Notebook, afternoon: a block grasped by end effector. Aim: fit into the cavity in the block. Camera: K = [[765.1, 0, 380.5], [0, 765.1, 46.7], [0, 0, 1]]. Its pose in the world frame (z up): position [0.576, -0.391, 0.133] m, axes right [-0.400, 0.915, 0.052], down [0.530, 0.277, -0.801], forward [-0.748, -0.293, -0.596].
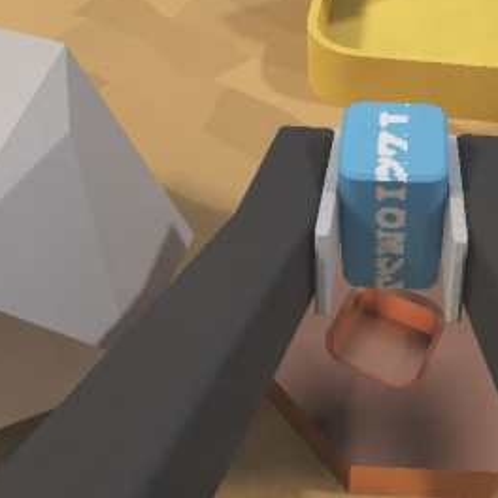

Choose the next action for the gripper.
Swing the block's rear end 3 degrees right and 2 degrees away from the camera, pivoting on its lower end. Roll it 21 degrees clockwise, as seen from its rear end. Shift the block 0.9 mm away from the camera. Then guide it straight in.

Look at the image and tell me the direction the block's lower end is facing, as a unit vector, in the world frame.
[-0.05, 0.03, -1.00]

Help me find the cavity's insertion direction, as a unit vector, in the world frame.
[0.00, 0.00, -1.00]

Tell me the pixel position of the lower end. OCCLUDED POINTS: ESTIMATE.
[391, 249]

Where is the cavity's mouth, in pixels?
[386, 329]

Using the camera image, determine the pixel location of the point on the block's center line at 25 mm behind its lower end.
[394, 140]

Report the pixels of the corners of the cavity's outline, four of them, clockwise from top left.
[364, 279], [443, 310], [411, 385], [325, 348]

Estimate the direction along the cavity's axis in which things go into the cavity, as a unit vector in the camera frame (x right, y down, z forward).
[-0.05, 0.80, 0.60]

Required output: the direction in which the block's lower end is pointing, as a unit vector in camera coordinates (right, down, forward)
[0.00, 0.78, 0.63]

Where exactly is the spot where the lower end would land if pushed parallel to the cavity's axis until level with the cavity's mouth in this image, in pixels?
[383, 333]

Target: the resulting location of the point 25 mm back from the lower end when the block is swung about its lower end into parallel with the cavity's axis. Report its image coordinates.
[402, 136]

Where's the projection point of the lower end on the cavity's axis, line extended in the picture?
[394, 245]
